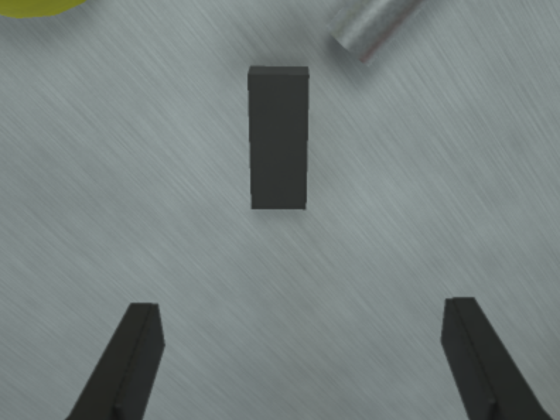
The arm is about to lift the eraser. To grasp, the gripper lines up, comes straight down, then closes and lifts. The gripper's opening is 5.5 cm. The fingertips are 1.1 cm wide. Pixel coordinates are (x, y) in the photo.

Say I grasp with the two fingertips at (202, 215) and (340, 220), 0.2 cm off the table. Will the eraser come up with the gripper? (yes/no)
no
